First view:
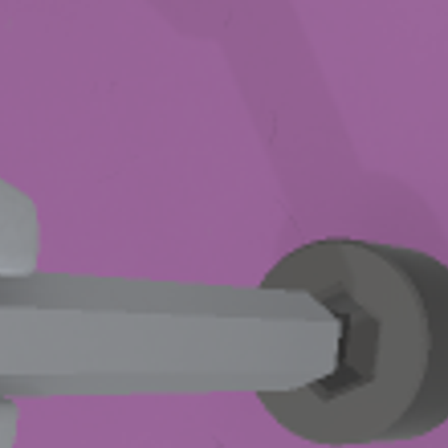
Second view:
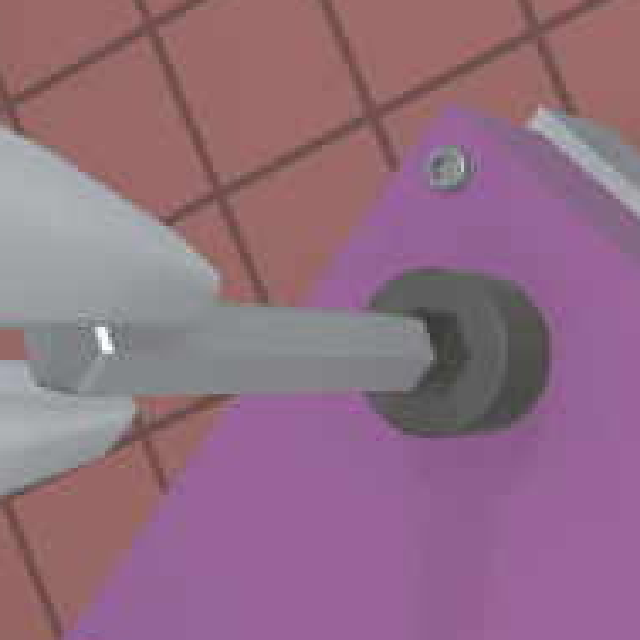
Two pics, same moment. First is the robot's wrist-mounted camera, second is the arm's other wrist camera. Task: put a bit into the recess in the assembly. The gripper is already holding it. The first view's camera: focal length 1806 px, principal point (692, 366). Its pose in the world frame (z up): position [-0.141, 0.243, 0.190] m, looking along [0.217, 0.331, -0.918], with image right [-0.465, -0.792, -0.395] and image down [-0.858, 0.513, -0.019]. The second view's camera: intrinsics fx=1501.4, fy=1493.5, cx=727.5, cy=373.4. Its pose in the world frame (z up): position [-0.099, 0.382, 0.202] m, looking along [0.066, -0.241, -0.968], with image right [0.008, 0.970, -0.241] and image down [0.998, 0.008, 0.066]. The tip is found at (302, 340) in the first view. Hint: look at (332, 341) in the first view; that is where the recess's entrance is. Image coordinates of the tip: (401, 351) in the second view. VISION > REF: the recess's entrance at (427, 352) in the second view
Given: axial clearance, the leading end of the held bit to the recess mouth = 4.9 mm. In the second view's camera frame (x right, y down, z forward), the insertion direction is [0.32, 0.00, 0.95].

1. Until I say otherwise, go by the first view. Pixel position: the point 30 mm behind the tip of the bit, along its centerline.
(67, 335)
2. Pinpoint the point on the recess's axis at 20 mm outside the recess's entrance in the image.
(198, 337)
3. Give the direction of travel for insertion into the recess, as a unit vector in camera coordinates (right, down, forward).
[0.30, 0.00, 0.95]
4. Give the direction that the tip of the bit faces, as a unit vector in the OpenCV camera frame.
[0.31, 0.00, 0.95]
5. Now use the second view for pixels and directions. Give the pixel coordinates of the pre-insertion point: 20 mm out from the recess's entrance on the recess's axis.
(312, 349)
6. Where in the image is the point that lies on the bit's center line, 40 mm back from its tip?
(117, 344)
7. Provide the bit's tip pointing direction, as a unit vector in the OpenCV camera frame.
[0.31, 0.00, 0.95]
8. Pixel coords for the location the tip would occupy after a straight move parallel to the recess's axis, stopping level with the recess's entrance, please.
(427, 352)
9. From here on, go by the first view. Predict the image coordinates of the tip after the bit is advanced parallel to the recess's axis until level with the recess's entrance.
(332, 341)
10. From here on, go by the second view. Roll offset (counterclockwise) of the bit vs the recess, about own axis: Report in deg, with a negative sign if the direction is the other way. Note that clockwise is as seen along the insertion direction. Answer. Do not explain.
0
